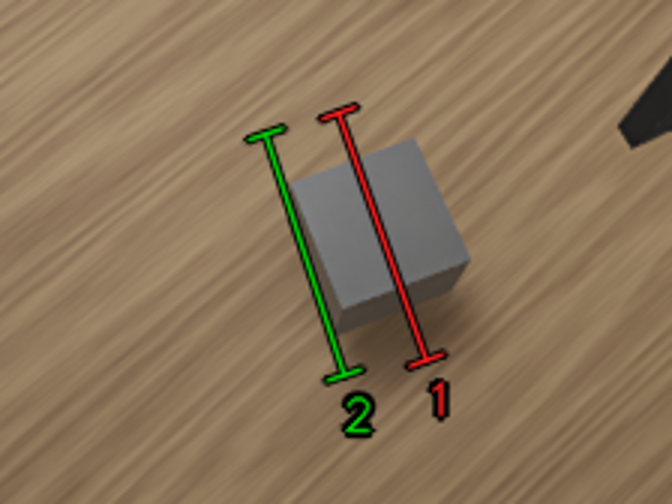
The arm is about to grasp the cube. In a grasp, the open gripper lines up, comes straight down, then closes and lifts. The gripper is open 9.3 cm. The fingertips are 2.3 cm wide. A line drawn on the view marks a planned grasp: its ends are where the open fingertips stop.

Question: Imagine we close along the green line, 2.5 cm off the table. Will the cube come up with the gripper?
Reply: Yes.
